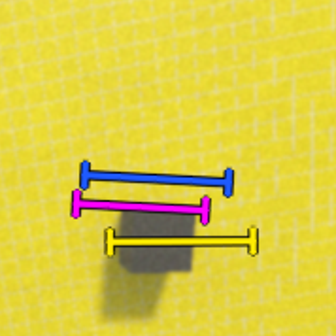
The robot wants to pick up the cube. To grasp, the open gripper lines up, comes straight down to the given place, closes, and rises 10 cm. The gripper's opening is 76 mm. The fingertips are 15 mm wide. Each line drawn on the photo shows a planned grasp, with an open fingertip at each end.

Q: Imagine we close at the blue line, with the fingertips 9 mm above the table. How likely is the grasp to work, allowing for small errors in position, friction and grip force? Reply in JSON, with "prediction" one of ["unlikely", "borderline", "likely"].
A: {"prediction": "unlikely"}
